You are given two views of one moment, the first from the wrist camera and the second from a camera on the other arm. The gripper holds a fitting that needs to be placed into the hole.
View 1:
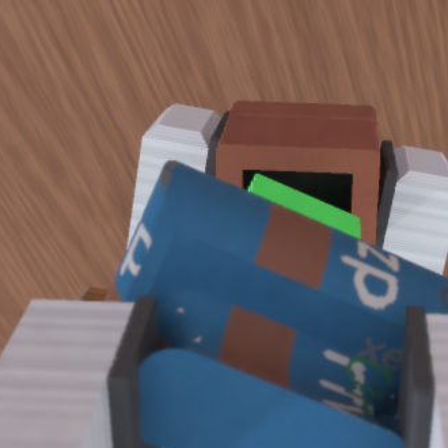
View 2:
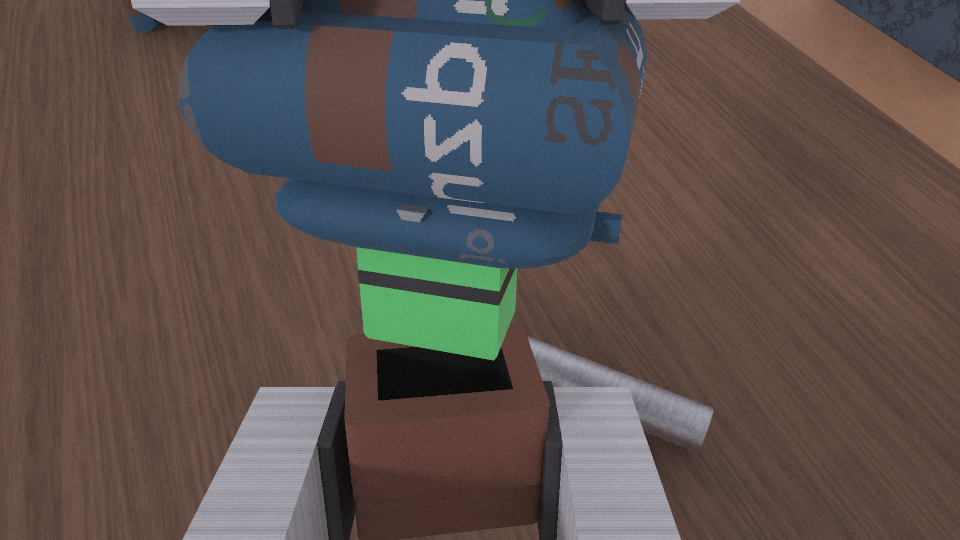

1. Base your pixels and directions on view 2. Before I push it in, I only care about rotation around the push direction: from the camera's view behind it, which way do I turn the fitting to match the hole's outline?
Counterclockwise
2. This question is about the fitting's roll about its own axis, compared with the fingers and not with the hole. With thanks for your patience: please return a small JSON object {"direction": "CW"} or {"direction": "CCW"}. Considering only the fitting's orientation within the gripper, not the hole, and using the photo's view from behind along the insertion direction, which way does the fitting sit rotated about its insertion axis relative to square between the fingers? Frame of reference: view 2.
{"direction": "CW"}
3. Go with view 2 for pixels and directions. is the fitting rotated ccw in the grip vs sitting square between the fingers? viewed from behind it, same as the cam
no
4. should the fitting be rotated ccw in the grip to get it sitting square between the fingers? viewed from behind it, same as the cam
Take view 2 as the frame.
yes
